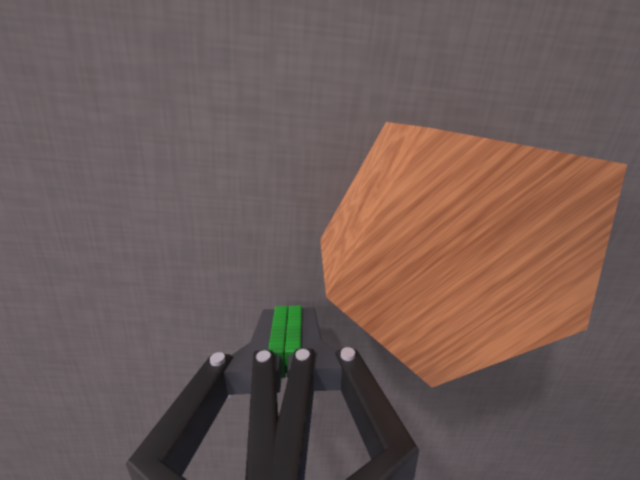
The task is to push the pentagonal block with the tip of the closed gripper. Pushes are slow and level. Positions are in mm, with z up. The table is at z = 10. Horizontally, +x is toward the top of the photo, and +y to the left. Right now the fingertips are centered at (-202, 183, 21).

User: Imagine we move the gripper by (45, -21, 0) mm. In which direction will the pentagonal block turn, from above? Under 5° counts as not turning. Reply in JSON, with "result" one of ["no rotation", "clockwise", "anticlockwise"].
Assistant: {"result": "clockwise"}
